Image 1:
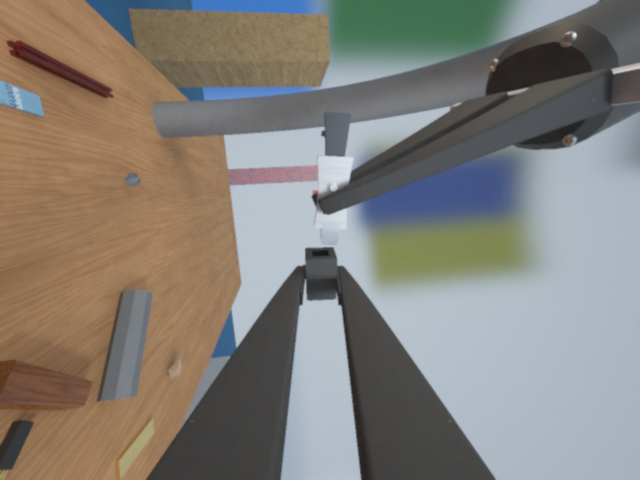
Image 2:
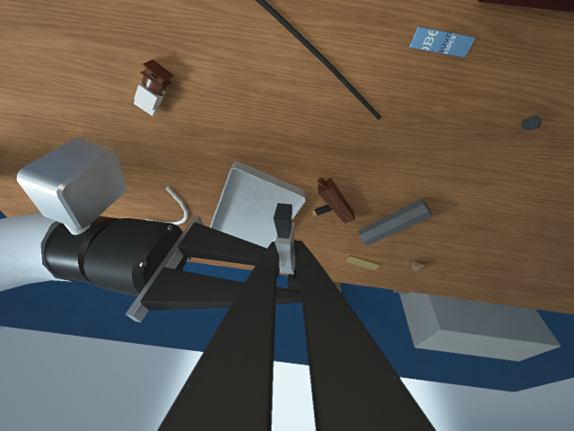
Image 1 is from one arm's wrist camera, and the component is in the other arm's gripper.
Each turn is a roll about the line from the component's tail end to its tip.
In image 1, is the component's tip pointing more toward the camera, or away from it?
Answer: Away

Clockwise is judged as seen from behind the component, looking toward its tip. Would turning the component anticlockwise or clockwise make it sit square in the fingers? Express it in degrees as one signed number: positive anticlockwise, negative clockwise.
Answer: 12.0

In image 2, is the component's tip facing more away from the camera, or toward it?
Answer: Away
